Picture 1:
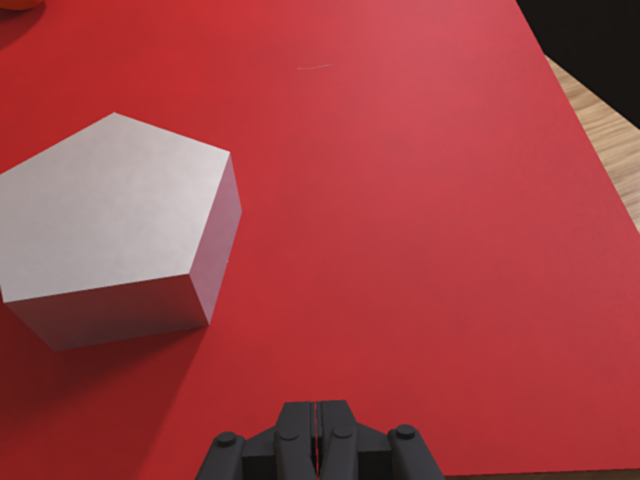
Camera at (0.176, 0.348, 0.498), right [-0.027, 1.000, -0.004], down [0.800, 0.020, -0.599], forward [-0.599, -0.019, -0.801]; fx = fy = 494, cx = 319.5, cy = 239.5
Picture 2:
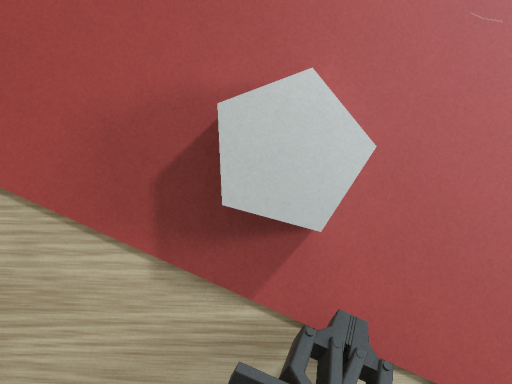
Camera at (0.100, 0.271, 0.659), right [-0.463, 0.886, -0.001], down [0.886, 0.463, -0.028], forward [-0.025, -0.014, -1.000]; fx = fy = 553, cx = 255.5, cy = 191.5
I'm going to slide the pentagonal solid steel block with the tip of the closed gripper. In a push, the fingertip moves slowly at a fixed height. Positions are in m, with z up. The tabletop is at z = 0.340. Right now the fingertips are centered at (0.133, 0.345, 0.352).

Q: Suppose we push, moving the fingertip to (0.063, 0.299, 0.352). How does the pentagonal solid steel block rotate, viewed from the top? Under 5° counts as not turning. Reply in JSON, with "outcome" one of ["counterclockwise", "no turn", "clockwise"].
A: {"outcome": "counterclockwise"}
